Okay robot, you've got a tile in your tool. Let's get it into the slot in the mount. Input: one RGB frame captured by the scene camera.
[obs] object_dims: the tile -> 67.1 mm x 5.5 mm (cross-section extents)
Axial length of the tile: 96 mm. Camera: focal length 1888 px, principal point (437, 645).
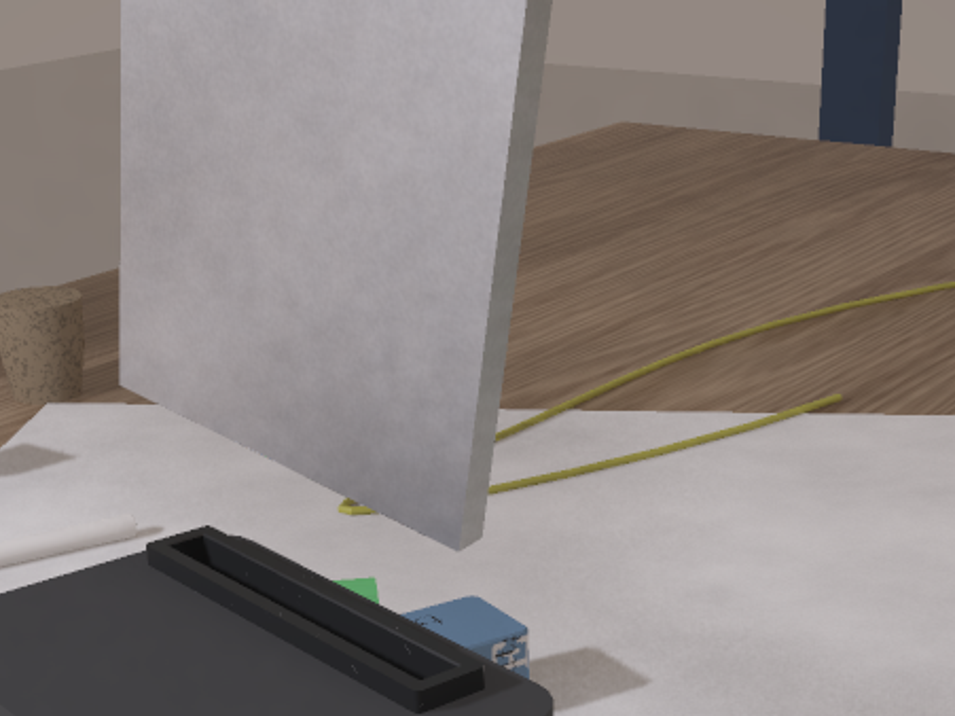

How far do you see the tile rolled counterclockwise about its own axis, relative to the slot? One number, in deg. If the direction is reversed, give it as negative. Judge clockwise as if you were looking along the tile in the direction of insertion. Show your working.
Across its leading end, its midline runs from (132, 380) to (470, 546)
Matched to the slot, that would run from (173, 367) to (429, 564)
So it's rolled about 14° counterclockwise
So: 14
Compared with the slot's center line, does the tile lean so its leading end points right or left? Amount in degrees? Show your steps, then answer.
Leading end at (292, 458)
50 mm back along its center line: (312, 132)
If it were straight, that would be at (269, 115)
The difference has a component of 41.6 px right
At about 7.36 px/mm, that's 41.6 / 7.36 = 5.7 mm
Its top leans asin(5.7 / 50) = 7° that way, so its leading end points left
So: Left, 7°
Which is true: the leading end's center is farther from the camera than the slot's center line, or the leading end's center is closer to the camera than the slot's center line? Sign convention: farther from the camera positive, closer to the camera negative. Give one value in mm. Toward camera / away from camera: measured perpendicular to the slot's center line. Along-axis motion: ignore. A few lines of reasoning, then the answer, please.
Leading end at (292, 458), slot at (301, 599)
Gap along the axis ≈ 23.0 mm
Pushed straight in, it lands at (301, 599)
Its miss has a component of 0.1 px farther from the camera
Scale that way ≈ 2.59 px/mm
Offset = 0.1 / 2.59 = 0.0 mm
So: 0.0
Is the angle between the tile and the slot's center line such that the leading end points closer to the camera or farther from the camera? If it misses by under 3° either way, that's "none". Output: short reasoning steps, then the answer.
If it were straight, the tile would be seen about 71° from end-on
It's seen about 61° from end-on
Its top leans 71 - 61 = 10° closer to the camera, so its leading end points farther from the camera
So: Farther
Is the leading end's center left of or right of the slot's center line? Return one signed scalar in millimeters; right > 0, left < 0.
-0.1
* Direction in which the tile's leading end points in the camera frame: [-0.10, 0.82, 0.56]
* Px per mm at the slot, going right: 6.5
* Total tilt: 12°
